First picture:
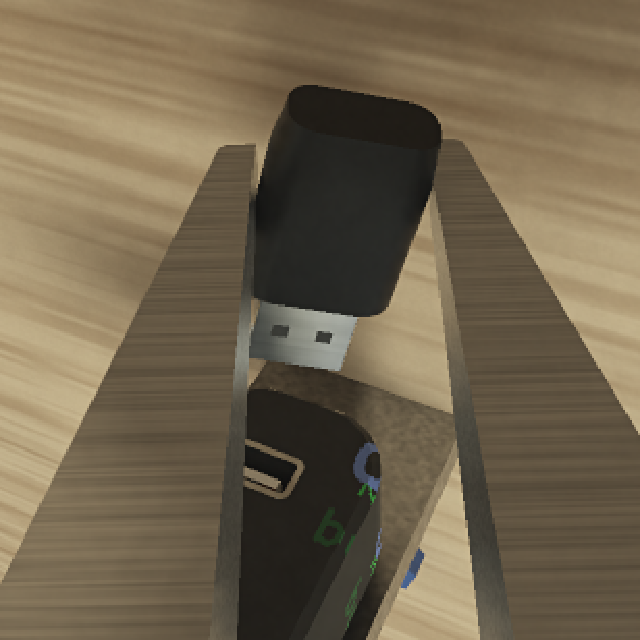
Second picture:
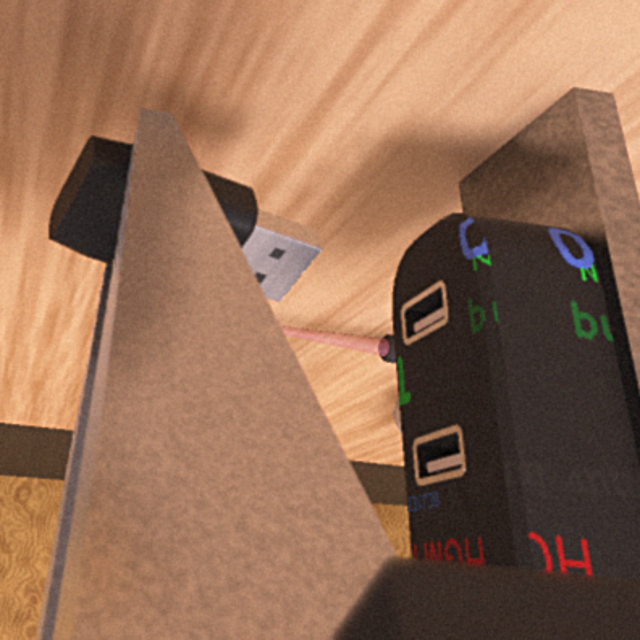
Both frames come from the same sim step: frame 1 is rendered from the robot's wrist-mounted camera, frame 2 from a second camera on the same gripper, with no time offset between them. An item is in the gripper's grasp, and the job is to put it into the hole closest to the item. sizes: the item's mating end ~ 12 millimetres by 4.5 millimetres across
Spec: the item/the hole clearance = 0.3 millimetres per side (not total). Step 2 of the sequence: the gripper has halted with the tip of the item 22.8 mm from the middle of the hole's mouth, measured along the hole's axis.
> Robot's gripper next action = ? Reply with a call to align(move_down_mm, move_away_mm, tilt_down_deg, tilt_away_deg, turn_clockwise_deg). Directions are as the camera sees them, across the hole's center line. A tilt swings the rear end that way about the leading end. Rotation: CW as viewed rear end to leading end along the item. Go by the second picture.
align(4.6, 5.0, 10, 10, 26)
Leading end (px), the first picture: (292, 351)
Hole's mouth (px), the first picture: (249, 463)
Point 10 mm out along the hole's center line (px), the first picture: (244, 415)
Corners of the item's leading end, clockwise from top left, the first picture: (245, 330), (339, 344), (340, 372), (243, 358)
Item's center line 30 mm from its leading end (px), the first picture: (349, 166)
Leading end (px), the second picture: (298, 266)
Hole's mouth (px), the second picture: (423, 313)
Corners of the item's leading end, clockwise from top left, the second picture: (317, 228), (323, 249), (280, 303), (275, 282)
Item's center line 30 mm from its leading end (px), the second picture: (115, 203)
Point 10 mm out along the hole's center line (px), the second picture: (363, 305)
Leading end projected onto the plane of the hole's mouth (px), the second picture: (442, 286)
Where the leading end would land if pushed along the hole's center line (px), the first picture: (299, 466)
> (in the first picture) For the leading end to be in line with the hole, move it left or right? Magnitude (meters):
Left, 0.0067 m
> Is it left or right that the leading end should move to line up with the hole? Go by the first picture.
Left
